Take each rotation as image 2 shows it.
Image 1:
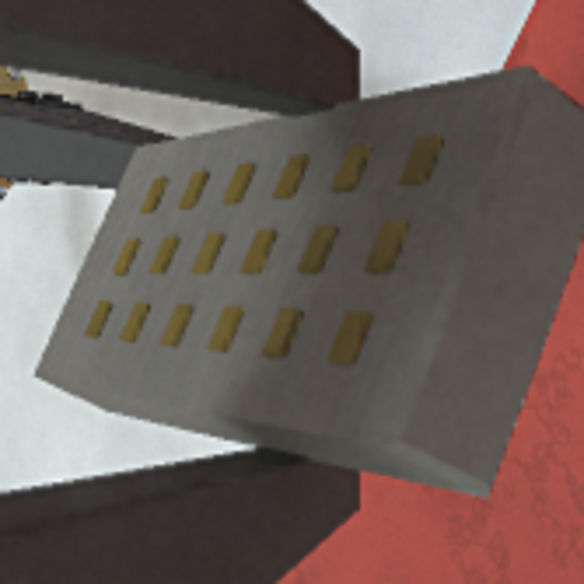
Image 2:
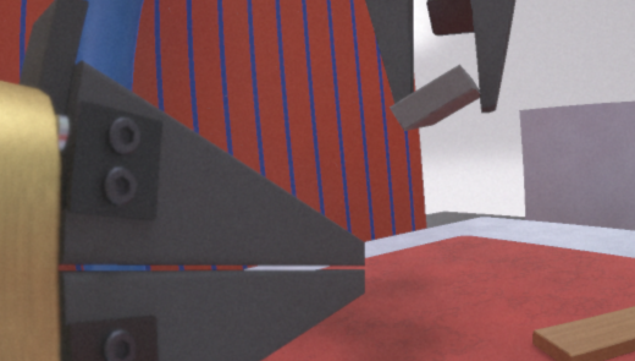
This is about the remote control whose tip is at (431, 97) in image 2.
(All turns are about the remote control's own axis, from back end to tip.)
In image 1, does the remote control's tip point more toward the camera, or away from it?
Away
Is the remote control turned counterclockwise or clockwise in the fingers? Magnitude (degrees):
Counterclockwise, 26°
